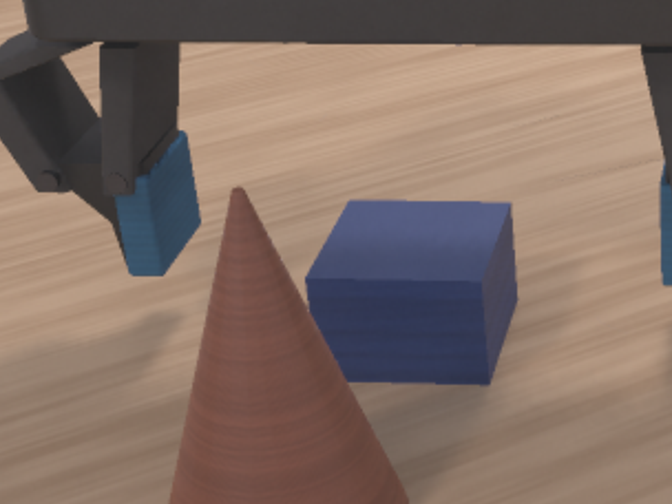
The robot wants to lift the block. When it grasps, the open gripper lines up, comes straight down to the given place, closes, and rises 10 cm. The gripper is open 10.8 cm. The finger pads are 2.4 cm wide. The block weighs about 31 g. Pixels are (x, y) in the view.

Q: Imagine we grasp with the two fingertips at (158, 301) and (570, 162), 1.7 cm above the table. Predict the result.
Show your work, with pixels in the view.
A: Way in: clear.
The fingers overlap it by 0.8 cm from their tips.
They meet a corner or a slope.
That's too steep for friction to hold.
Answer: It slips out as the fingers close.
